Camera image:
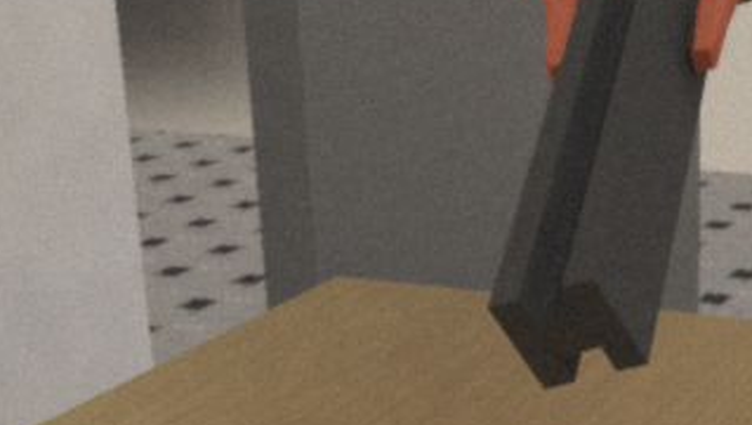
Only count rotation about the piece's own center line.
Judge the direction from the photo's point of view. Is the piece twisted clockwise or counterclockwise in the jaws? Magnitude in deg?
16° counterclockwise

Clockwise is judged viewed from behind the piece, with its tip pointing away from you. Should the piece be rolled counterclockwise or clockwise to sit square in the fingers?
Counterclockwise

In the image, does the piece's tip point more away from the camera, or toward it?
Toward

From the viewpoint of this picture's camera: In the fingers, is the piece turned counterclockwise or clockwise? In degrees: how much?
16° counterclockwise
